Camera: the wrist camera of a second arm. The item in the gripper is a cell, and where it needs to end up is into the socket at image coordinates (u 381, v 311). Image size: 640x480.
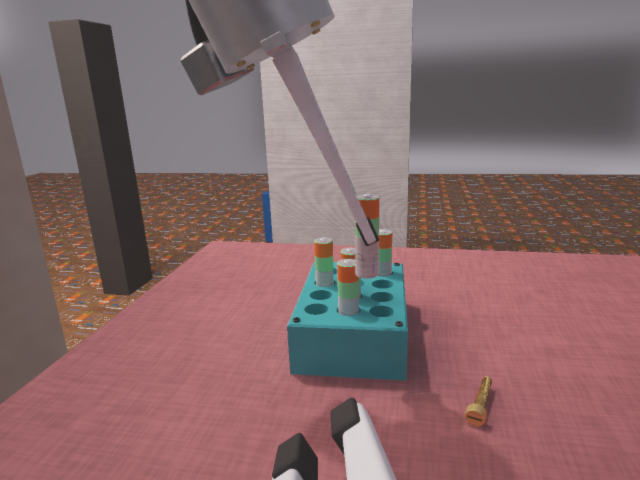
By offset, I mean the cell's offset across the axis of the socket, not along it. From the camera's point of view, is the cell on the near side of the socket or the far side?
The near side.

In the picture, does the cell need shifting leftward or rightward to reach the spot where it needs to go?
It needs shifting rightward.

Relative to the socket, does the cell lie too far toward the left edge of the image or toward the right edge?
It lies too far toward the left edge.
